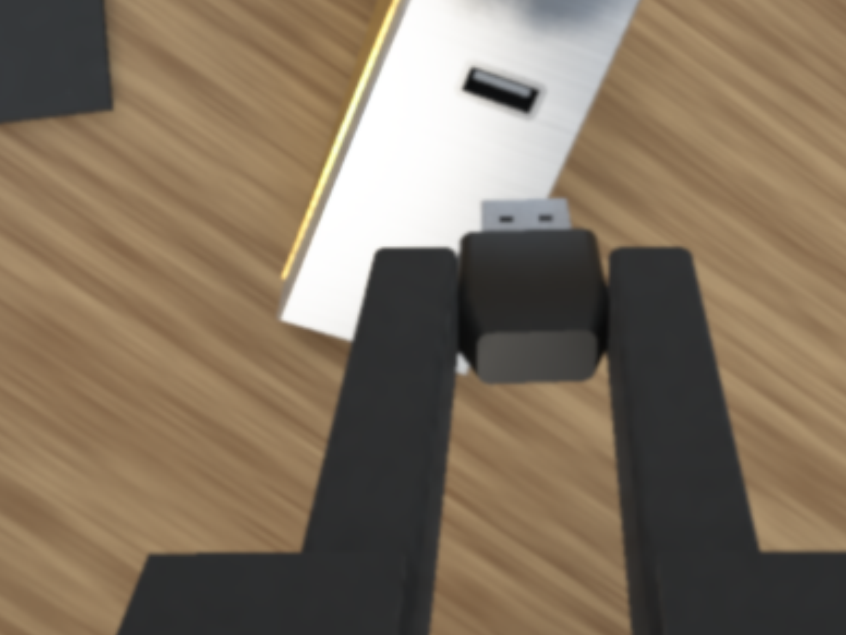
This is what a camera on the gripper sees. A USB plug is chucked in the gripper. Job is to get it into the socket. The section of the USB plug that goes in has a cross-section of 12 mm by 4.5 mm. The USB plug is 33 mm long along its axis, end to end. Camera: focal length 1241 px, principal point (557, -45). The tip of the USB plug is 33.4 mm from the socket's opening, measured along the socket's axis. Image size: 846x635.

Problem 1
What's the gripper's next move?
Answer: Roll the USB plug 22.2 degrees clockwise, as seen from its rear end. Shift the USB plug 1.6 mm left and 3.5 mm to the near side. Then slide it straight in.
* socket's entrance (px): (500, 90)
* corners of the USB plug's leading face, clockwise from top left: (480, 199), (567, 197), (566, 226), (480, 228)
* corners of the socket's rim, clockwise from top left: (470, 65), (540, 90), (529, 114), (460, 90)
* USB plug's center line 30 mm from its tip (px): (535, 340)
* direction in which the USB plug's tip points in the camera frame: [-0.07, -0.29, 0.95]
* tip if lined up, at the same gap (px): (510, 191)
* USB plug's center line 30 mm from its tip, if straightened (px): (539, 345)
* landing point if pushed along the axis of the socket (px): (512, 108)
